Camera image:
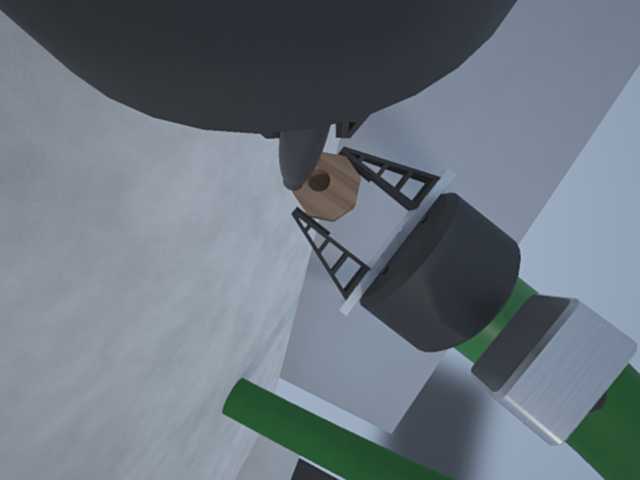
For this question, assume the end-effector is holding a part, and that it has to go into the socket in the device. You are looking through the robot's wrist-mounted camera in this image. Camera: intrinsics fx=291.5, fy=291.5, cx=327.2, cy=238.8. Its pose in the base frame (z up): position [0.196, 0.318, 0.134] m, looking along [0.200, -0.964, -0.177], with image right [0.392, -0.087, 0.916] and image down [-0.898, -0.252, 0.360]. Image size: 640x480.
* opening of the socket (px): (318, 180)
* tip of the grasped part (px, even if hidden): (293, 181)
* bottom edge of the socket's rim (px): (318, 191)
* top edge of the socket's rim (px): (318, 168)
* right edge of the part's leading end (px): (302, 182)
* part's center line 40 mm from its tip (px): (303, 136)
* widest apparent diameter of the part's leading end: 20 px
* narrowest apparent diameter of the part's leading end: 18 px
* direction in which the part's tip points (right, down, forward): [-0.21, 0.26, 0.94]
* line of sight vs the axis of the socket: 14 deg
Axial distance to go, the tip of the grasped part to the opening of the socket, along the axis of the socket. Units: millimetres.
Unclear when looking along the axis: about 0 to 15 mm. A look from the side would help.
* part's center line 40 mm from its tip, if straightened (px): (278, 157)
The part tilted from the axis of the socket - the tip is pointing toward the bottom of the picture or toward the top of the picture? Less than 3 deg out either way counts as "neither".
down
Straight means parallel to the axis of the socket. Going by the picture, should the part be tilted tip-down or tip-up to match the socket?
tip-up
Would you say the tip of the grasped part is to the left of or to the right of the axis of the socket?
left
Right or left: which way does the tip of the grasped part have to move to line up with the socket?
right
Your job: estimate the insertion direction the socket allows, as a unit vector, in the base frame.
[0.18, -0.97, -0.14]
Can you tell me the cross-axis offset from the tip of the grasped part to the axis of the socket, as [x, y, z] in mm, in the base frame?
[6.6, -0.5, 11.6]
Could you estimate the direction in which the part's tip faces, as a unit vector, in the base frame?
[-0.12, -0.96, -0.27]
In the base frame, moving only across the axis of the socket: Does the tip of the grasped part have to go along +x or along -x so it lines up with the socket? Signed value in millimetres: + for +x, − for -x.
7
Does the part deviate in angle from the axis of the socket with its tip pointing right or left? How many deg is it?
left, 13 deg
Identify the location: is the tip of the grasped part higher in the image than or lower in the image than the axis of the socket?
lower
